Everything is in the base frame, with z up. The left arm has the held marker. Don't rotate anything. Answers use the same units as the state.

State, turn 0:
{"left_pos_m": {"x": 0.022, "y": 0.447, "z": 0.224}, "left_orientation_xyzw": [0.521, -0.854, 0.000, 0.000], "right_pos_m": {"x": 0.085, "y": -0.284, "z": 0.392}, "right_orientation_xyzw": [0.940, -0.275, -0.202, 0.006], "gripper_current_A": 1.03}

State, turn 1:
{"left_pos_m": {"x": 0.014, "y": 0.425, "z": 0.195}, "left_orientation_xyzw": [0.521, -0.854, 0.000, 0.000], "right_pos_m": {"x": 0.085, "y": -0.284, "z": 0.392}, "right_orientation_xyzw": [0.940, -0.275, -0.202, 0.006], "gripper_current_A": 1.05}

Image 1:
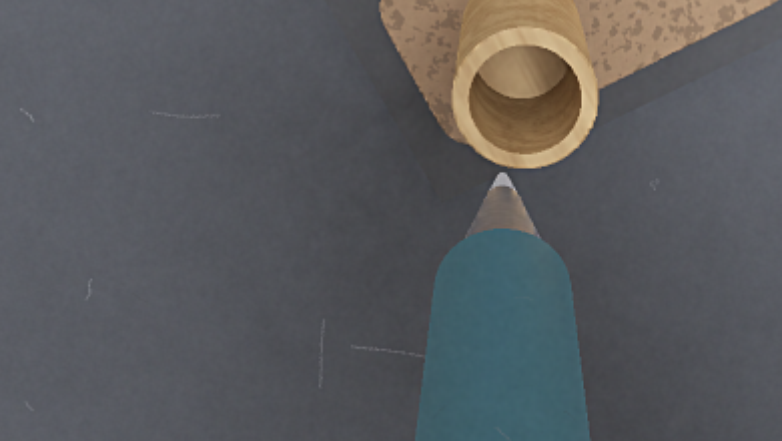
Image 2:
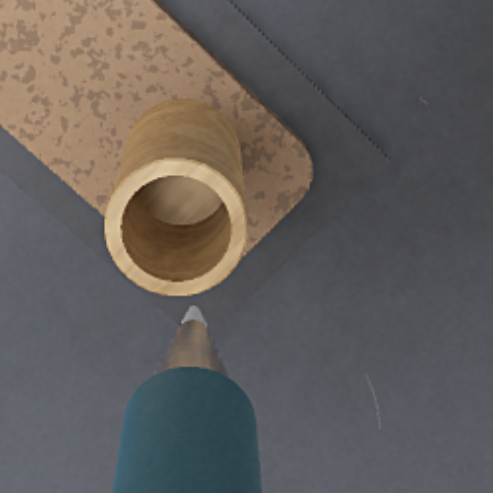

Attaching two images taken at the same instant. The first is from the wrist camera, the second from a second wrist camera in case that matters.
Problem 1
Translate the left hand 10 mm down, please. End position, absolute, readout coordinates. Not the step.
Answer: {"x": 0.014, "y": 0.425, "z": 0.185}

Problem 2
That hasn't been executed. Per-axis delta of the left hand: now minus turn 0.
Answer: {"x": -0.008, "y": -0.022, "z": -0.029}
